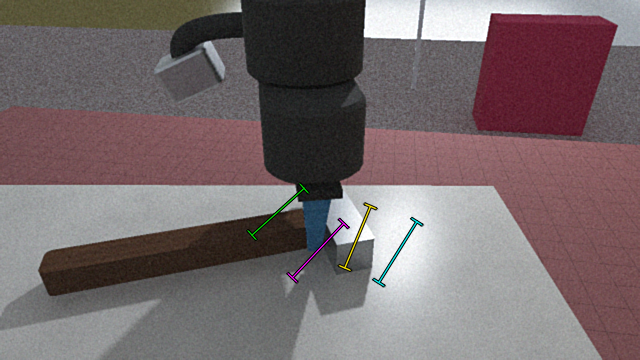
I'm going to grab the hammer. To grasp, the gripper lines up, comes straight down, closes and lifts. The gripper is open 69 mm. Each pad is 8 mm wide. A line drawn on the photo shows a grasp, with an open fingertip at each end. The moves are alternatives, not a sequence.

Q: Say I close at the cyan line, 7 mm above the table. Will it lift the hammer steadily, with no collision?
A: No

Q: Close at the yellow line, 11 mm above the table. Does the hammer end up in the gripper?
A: No
